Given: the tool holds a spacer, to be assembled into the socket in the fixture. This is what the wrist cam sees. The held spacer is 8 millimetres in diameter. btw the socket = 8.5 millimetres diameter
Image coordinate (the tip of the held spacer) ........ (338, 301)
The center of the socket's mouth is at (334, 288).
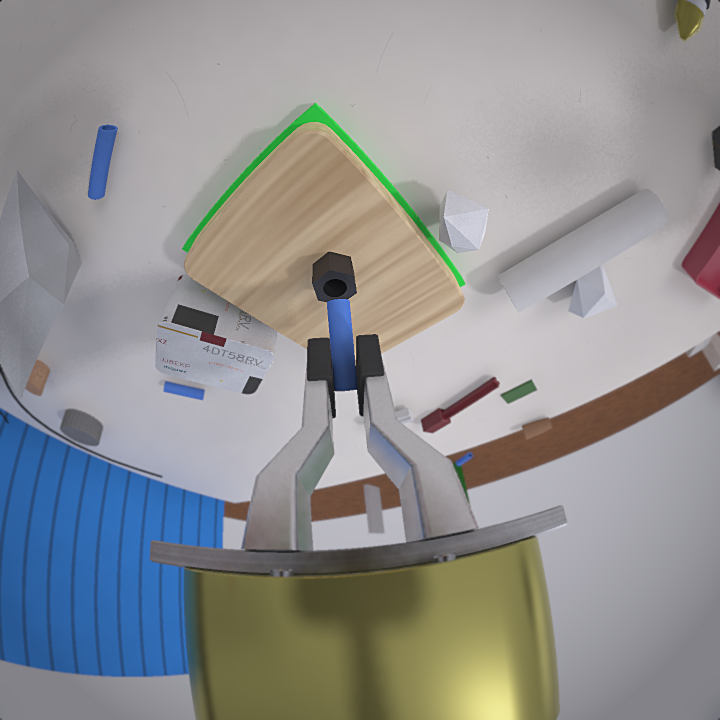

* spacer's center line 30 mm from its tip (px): (346, 388)
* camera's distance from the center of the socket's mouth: 11.3 cm
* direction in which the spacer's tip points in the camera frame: [-0.09, -0.99, 0.04]
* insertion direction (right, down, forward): [-0.09, -0.80, 0.60]
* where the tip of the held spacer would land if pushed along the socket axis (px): (337, 293)
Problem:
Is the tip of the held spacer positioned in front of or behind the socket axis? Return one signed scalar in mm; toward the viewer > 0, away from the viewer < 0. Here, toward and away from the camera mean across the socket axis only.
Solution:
-2.5
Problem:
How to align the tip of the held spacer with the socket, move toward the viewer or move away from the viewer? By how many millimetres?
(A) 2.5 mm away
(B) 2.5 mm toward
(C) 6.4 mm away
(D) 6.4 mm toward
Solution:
B
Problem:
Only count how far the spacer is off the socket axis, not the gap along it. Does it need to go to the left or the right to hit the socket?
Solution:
left
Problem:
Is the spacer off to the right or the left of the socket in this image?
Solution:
The right
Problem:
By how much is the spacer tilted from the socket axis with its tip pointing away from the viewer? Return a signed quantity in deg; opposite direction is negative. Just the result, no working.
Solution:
-34
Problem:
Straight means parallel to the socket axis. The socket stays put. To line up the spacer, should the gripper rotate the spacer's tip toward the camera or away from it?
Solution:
Rotate the tip 34° away from the camera.
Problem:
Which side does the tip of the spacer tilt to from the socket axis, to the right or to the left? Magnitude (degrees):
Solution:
left, 1 degree
